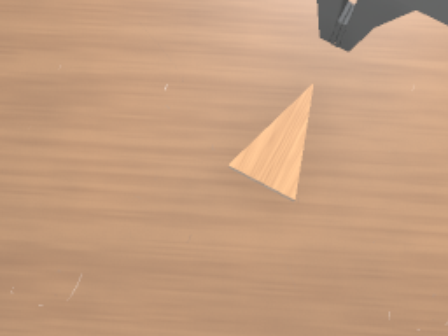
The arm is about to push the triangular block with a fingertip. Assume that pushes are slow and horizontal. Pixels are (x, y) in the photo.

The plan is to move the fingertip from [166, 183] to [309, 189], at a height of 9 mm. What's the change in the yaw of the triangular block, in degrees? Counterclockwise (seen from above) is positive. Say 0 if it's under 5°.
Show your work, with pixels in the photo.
In the photo, it goes mostly right.
The center of mass is at [278, 150].
The push's line passes below the center of mass.
Pushing right, below the center of mass, turns it counterclockwise.
Answer: 17
